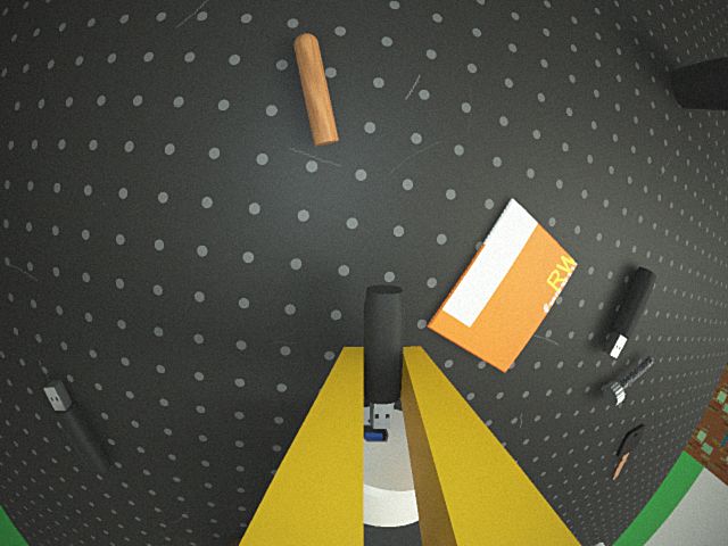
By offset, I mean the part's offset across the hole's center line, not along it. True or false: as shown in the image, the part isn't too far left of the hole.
True
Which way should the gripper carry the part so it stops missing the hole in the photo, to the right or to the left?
It should carry it to the left.
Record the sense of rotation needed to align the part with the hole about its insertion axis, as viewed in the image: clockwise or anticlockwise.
anticlockwise
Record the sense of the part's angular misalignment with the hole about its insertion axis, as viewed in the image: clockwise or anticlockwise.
clockwise
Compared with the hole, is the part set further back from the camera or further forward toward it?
Further back
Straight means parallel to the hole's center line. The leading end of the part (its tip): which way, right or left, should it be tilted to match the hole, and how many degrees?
Left, 10°
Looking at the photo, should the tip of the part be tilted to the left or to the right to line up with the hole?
To the left.
